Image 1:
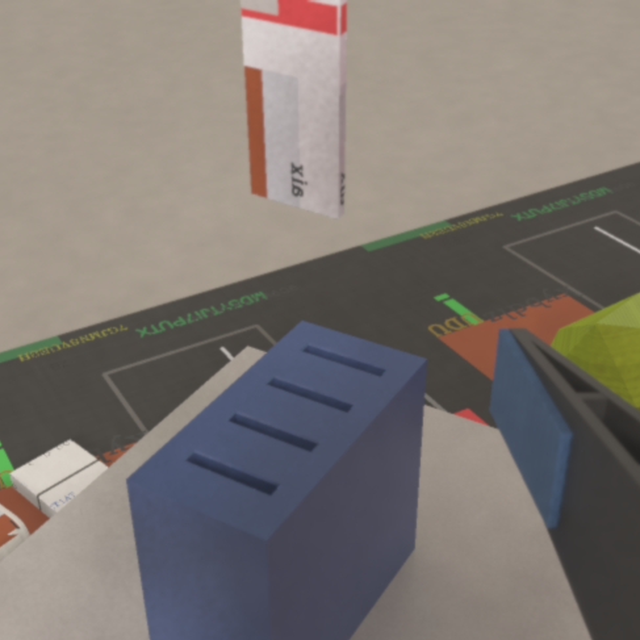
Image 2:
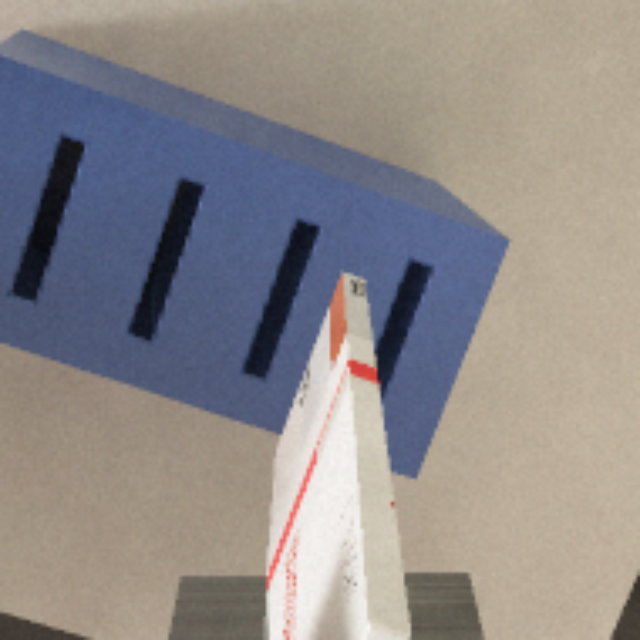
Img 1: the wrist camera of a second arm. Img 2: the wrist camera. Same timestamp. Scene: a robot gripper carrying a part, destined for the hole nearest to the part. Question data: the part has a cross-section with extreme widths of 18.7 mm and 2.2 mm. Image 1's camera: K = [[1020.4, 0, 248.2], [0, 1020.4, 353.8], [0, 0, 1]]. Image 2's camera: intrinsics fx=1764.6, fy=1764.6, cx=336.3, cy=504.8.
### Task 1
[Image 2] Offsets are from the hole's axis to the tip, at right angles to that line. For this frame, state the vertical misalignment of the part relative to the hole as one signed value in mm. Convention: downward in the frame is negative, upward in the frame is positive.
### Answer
+1.9 mm

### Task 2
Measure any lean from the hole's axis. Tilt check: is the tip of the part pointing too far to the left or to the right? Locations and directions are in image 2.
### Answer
right
